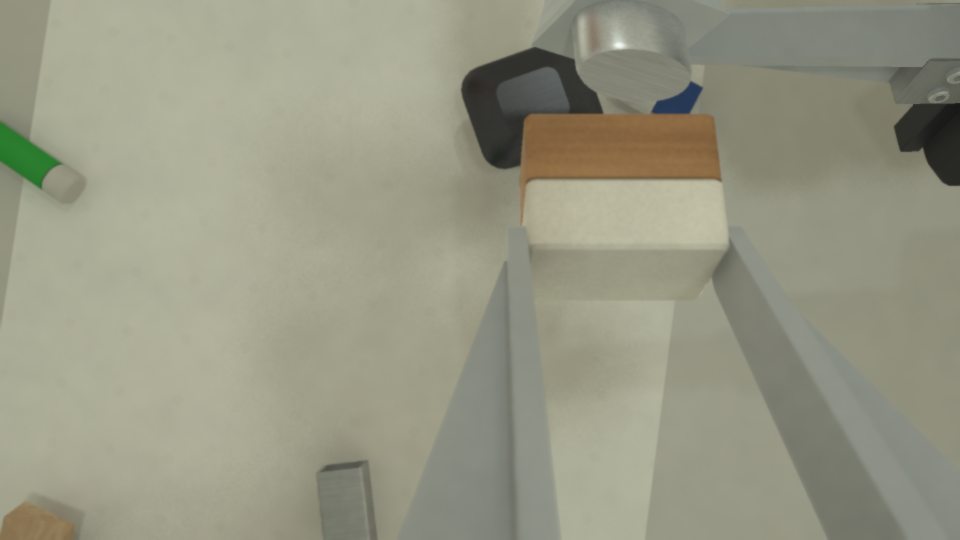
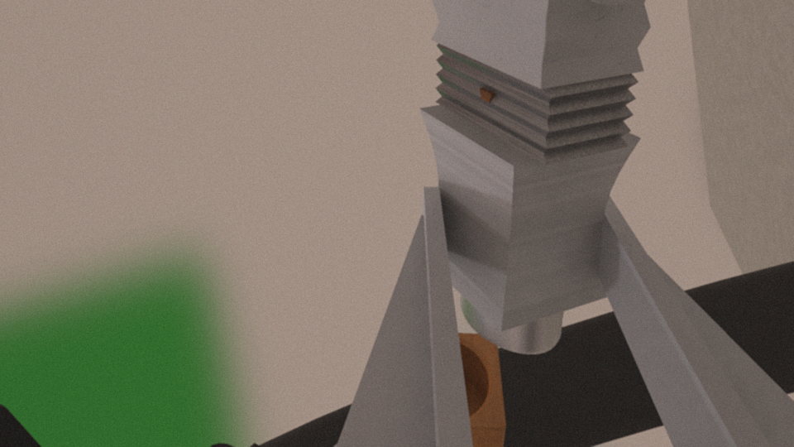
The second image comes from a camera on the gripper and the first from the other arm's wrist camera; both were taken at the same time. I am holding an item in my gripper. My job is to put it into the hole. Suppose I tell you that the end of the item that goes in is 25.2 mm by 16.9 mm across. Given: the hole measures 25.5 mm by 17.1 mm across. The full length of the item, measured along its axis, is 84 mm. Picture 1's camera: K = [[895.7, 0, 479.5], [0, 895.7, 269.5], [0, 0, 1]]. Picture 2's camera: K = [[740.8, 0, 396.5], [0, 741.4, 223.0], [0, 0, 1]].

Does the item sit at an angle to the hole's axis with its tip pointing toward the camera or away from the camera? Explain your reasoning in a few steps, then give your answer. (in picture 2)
If it were straight, the item would be seen about 53° from end-on
It's seen about 55° from end-on
Its rear end leans 55 - 53 = 2° away from the camera, so its tip points toward the camera
Answer: toward
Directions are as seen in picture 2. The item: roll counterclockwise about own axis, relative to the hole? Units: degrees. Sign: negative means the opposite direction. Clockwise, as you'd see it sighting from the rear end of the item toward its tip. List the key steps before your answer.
Across its tip, its midline runs from [474, 330] to [540, 308]
Matched to the hole, that would run from [468, 318] to [548, 320]
So it's rolled about 30° counterclockwise
Answer: +30
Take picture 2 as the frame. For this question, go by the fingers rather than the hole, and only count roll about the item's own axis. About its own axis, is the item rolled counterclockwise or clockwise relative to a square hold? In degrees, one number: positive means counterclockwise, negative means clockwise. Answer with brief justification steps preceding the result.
Across its tip, its midline runs from [474, 330] to [540, 308]
Square in the fingers, that would run from [468, 319] to [548, 319]
So it's rolled about 27° counterclockwise
Answer: +27
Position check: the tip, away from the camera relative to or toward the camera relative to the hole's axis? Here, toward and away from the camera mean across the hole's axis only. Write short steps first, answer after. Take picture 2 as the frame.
Picture 2: tip at [508, 319], hole at [450, 375]
Picture 1: tip at [635, 76], hole at [611, 148]
Let g be the gap along the axis, d the offset away from picture 2's camera, and s the offset to the right in picture 2
s ≈ 10.8 mm
In picture 2 it looks 12.0 mm out along the axis: 0.74 g + 0.67 d - 0.03 s = 12.0
In picture 1 it looks 5.5 mm across the axis (right is positive): -1.0 d - 0.06 s = 5.5
Solving: g = 22.2 mm, d = -6.1 mm
Answer: toward
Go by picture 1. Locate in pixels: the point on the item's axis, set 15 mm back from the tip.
[626, 13]
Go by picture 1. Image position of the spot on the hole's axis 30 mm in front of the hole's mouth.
[601, 9]
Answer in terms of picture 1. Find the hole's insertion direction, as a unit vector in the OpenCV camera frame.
[0.00, 0.92, -0.40]
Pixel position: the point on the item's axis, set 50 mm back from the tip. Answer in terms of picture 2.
[528, 73]
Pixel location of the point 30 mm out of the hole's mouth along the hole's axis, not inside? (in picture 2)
[459, 263]
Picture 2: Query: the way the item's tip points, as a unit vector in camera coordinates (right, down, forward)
[0.00, 0.88, 0.47]
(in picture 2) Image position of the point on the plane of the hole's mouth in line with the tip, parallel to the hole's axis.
[498, 400]
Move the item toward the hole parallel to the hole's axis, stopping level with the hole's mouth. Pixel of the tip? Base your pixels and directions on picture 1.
[643, 177]
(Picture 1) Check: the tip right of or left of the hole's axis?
right
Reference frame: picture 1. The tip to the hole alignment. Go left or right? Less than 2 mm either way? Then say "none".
left
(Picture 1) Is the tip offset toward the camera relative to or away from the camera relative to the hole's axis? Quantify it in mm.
away, 11.3 mm
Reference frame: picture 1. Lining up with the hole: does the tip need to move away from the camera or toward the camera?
toward
